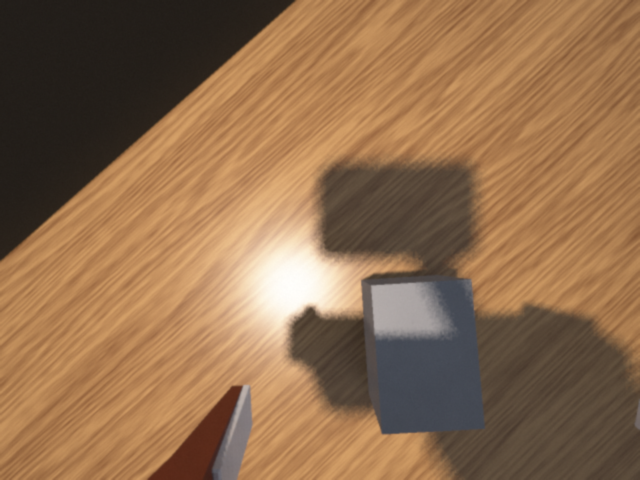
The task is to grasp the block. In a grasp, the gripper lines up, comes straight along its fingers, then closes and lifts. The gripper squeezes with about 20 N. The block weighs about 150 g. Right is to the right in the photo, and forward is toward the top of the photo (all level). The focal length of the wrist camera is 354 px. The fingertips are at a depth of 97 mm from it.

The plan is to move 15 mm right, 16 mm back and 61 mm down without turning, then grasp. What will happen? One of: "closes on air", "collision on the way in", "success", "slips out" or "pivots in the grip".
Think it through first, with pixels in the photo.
Open fingertips: (314, 385) and (552, 385)
Their height above the table: 60 mm
Way in: clear.
Between the pads: nothing. They close 8 mm short of it.
Answer: closes on air
